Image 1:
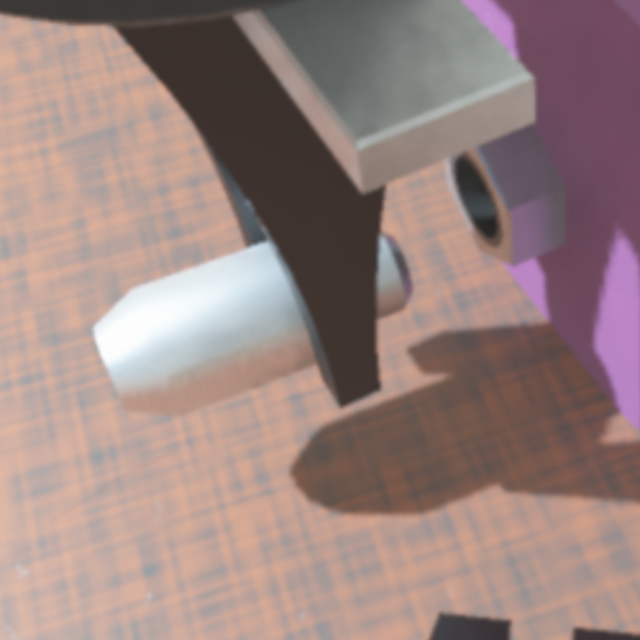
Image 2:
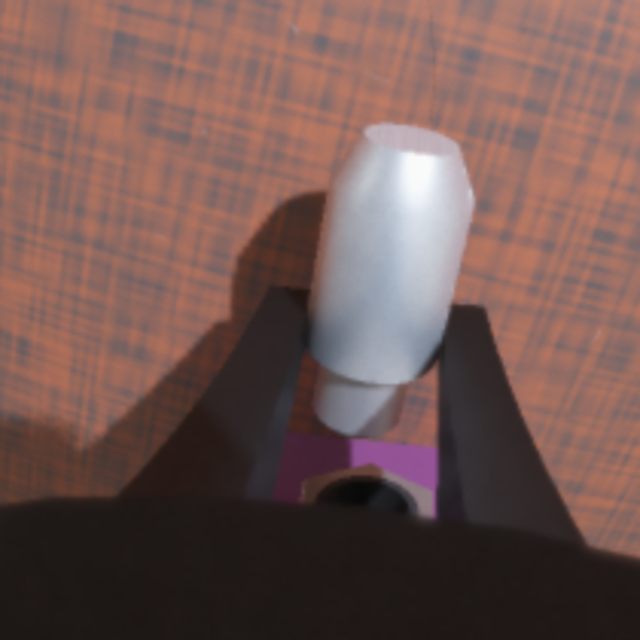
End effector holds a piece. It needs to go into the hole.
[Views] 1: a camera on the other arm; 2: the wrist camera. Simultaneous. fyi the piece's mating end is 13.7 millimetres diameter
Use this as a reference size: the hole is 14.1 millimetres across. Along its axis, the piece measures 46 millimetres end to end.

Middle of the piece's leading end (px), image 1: (401, 264)
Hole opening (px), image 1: (475, 197)
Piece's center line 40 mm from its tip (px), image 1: (152, 354)
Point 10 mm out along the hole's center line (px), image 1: (419, 222)
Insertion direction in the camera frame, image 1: [0.87, -0.40, 0.27]
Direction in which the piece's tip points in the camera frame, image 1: [0.91, -0.35, 0.22]
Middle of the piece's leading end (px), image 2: (354, 419)
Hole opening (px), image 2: (366, 508)
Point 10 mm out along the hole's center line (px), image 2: (372, 461)
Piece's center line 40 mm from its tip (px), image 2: (403, 184)
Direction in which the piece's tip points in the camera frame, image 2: [-0.16, 0.95, 0.28]
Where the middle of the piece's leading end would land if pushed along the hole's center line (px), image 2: (346, 492)
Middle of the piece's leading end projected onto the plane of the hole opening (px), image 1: (487, 226)

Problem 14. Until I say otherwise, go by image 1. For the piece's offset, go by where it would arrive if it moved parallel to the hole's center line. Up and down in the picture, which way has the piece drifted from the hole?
Down

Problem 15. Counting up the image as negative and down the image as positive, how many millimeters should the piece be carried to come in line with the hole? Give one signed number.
-5 mm

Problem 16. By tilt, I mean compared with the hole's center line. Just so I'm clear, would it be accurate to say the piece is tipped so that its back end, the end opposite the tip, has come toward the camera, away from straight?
No

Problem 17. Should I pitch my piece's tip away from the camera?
Yes.

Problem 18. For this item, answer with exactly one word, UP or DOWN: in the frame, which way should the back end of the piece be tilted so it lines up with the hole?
DOWN

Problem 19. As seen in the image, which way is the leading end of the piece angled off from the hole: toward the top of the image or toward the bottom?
bottom
